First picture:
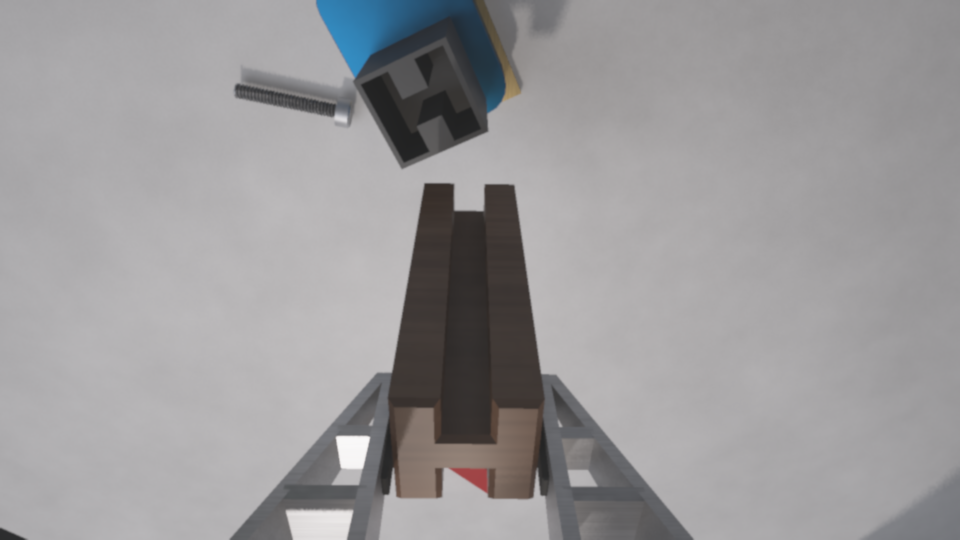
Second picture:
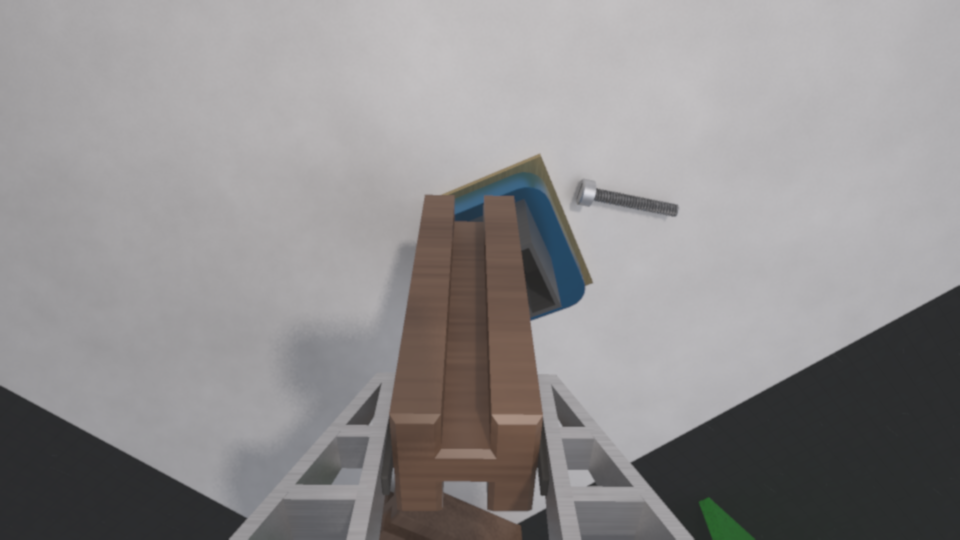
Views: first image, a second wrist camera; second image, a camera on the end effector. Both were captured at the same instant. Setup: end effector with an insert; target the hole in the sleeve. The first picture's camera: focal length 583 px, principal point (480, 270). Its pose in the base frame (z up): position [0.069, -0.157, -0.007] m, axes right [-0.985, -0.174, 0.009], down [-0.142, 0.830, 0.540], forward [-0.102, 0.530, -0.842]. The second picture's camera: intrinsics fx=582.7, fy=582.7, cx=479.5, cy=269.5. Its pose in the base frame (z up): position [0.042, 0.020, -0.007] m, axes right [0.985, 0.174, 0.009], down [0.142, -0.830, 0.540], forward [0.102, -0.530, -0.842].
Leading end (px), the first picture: (468, 221)
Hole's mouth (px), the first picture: (422, 107)
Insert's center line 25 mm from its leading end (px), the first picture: (468, 263)
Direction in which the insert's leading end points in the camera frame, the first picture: [-0.01, -0.54, 0.84]
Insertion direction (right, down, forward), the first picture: [-0.01, -0.54, 0.84]
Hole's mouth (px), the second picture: (508, 290)
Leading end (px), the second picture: (468, 232)
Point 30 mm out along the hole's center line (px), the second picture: (512, 341)
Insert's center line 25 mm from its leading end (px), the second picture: (468, 274)
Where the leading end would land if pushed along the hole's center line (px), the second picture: (469, 212)
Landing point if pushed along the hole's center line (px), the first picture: (469, 202)
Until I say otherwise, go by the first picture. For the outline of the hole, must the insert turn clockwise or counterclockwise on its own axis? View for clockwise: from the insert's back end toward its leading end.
Counterclockwise
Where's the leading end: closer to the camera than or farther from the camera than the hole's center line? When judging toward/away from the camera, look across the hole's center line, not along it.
Farther
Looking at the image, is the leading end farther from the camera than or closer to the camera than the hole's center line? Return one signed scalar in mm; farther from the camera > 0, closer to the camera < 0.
30.4
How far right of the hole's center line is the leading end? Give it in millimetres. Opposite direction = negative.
18.2
